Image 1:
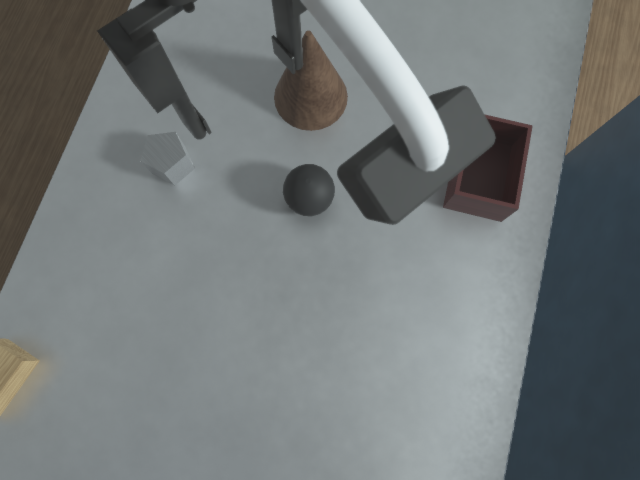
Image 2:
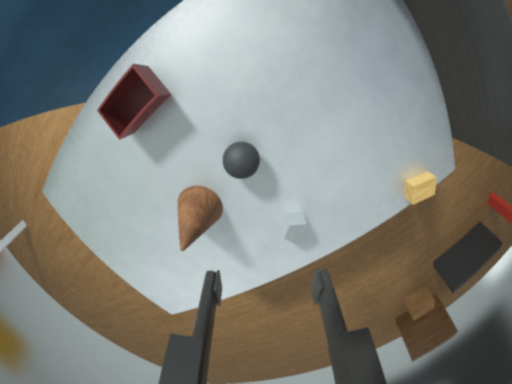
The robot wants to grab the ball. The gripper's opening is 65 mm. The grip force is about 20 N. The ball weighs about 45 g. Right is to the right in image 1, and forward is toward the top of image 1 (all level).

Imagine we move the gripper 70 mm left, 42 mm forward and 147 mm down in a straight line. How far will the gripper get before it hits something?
All the way
